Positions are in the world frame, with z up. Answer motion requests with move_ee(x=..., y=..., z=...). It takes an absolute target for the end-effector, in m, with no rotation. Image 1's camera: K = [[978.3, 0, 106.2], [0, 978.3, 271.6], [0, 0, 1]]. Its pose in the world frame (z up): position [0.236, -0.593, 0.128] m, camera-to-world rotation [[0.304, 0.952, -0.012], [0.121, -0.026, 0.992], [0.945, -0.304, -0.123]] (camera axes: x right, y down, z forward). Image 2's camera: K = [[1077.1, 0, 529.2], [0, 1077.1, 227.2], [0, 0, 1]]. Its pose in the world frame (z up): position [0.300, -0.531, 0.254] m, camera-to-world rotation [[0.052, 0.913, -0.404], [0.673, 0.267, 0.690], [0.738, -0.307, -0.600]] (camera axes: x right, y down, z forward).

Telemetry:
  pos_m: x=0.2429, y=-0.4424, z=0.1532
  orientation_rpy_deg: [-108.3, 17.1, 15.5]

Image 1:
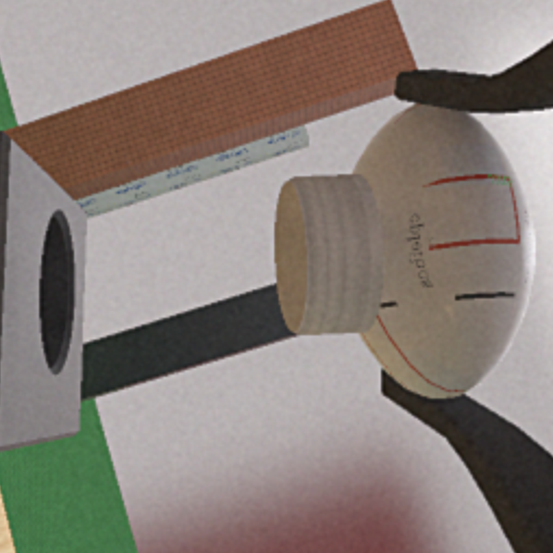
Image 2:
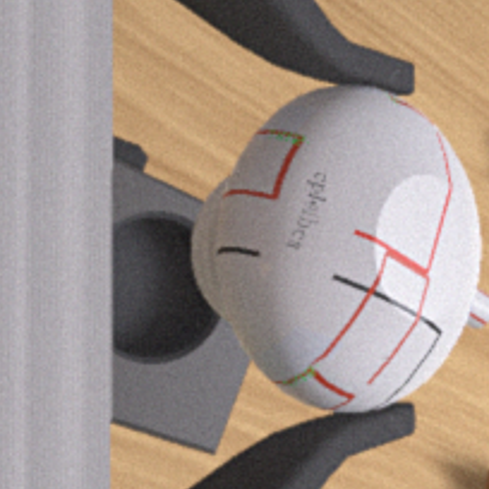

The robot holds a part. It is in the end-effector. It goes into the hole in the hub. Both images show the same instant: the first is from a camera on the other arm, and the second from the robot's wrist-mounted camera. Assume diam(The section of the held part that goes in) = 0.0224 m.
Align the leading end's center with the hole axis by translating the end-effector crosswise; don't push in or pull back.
move_ee(x=0.2484, y=-0.4397, z=0.1515)
